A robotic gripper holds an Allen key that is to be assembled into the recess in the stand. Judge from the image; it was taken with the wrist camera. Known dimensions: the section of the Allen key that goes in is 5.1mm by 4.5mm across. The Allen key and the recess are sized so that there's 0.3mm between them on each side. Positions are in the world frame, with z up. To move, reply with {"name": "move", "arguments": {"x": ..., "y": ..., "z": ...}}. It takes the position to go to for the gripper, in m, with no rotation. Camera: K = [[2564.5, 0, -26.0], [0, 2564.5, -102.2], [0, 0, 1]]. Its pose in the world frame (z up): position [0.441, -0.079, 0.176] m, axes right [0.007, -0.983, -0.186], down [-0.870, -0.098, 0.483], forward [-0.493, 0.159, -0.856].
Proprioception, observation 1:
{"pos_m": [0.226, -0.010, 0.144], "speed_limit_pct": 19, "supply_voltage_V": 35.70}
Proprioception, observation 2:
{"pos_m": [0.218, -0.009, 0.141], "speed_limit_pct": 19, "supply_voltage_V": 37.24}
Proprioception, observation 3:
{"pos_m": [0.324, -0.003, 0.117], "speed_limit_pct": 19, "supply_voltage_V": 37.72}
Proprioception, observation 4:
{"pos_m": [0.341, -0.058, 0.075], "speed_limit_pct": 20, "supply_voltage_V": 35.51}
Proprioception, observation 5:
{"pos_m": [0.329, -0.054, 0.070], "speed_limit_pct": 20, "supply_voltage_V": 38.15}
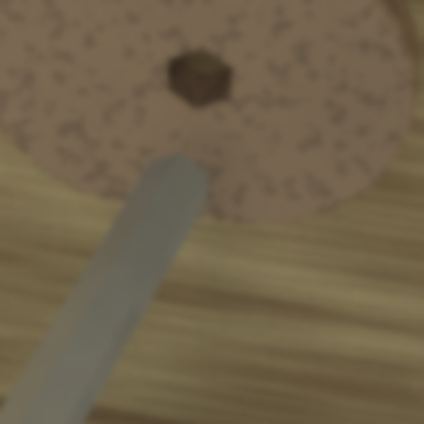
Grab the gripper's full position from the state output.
[0.329, -0.054, 0.070]
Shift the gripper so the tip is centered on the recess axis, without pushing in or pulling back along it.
{"name": "move", "arguments": {"x": 0.329, "y": -0.054, "z": 0.070}}
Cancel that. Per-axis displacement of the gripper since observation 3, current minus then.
[0.005, -0.051, -0.047]
